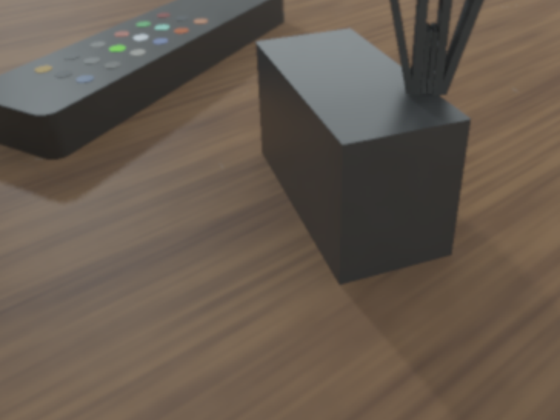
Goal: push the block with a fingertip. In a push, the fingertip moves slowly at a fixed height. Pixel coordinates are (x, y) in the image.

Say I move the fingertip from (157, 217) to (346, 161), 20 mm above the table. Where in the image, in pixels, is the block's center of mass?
(345, 139)

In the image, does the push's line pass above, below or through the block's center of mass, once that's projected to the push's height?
Below it

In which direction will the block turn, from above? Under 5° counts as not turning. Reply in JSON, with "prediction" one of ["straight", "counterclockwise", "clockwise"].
{"prediction": "counterclockwise"}
